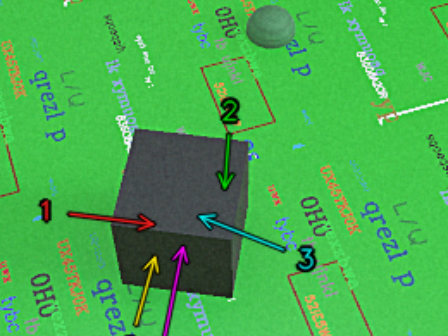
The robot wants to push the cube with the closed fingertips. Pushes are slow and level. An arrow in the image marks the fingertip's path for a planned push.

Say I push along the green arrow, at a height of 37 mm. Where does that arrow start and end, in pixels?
From (228, 134) to (224, 187)

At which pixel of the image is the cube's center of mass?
(184, 214)

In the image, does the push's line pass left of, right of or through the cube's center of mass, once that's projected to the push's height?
Right of it

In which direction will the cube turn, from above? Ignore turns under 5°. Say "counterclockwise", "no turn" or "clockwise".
clockwise
